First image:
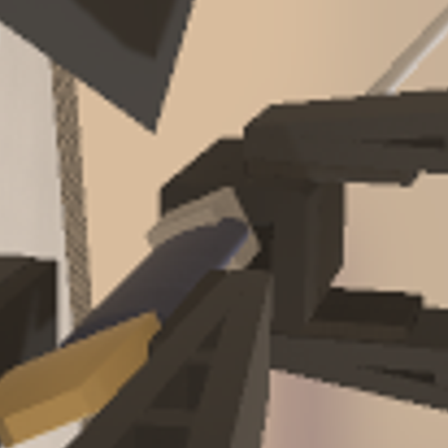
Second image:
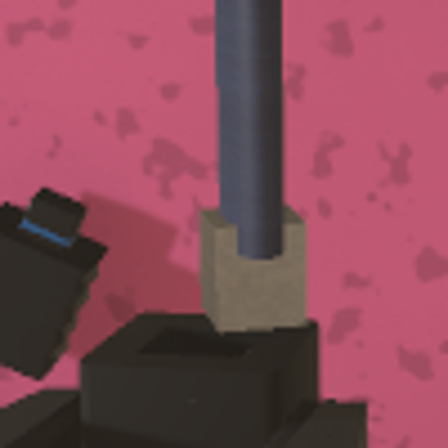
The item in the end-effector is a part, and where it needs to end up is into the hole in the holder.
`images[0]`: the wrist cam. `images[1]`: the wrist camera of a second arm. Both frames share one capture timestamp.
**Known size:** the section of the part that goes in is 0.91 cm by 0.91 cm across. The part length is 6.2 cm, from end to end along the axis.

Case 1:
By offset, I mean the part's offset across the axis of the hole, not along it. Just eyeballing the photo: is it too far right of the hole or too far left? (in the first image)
It's too far left.
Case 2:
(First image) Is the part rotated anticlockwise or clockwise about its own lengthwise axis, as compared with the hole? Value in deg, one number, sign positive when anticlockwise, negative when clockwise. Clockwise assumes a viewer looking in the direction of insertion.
+26
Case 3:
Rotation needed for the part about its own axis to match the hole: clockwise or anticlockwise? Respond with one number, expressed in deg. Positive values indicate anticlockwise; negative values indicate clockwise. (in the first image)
-26
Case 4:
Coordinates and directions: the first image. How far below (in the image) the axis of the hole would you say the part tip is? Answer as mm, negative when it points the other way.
-5
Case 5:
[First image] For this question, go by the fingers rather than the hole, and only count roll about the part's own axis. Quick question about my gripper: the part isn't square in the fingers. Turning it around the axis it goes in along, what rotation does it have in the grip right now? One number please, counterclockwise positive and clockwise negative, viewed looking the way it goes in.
26°
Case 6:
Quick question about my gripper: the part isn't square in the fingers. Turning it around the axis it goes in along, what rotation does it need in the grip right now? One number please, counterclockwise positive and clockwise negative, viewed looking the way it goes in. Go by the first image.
-26°
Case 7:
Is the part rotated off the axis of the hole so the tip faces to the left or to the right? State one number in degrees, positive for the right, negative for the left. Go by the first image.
-1
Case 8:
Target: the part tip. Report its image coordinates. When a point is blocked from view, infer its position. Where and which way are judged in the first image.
(215, 229)
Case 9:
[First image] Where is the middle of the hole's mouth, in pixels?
(232, 258)
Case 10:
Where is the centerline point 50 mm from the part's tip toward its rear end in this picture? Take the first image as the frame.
(90, 367)
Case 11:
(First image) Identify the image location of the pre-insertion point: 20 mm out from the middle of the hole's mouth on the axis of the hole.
(189, 307)
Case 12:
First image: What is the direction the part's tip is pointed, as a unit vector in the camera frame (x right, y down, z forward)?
[0.03, -0.19, 0.98]
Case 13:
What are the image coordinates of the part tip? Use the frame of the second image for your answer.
(253, 317)
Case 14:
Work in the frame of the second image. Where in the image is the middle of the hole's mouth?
(204, 340)
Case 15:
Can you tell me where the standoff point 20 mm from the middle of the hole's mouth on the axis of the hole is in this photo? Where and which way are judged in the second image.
(201, 150)
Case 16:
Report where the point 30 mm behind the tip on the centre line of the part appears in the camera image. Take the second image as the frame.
(248, 29)
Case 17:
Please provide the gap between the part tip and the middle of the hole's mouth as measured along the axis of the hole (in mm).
2 mm
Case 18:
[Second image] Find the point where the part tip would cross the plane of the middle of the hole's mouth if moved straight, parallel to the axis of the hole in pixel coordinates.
(254, 337)
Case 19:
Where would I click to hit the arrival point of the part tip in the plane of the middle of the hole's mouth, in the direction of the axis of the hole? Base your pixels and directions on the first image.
(219, 224)
